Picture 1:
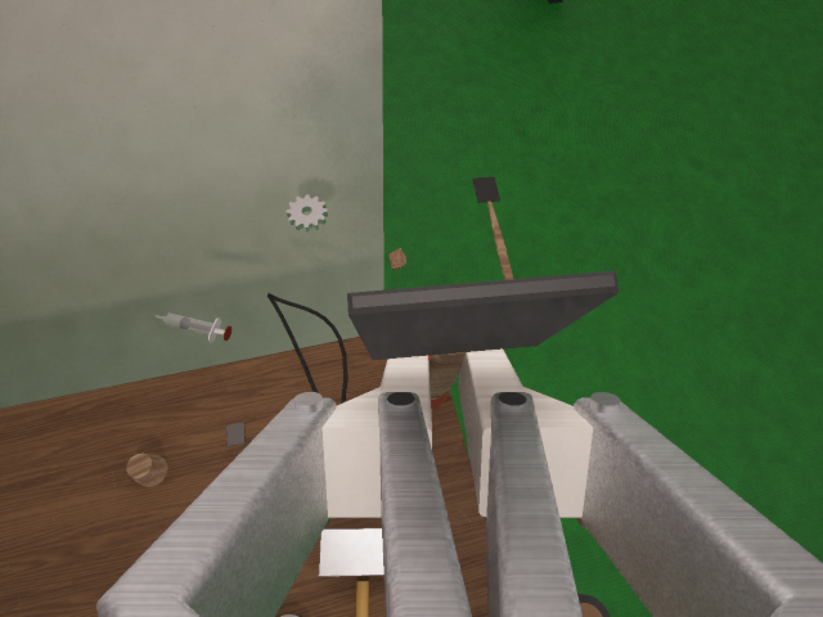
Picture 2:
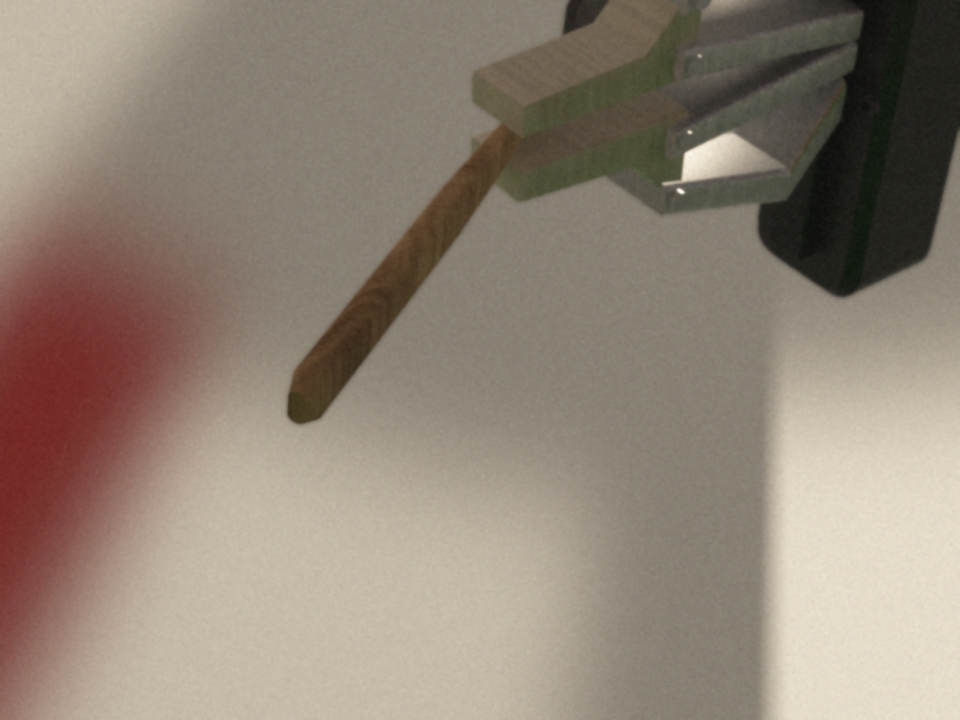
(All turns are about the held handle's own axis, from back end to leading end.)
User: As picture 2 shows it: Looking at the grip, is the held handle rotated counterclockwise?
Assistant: No

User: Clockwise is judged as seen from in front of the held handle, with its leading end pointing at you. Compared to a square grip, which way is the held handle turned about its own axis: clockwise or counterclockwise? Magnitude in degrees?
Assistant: 5° clockwise

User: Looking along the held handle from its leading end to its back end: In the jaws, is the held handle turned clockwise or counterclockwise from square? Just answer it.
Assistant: Clockwise
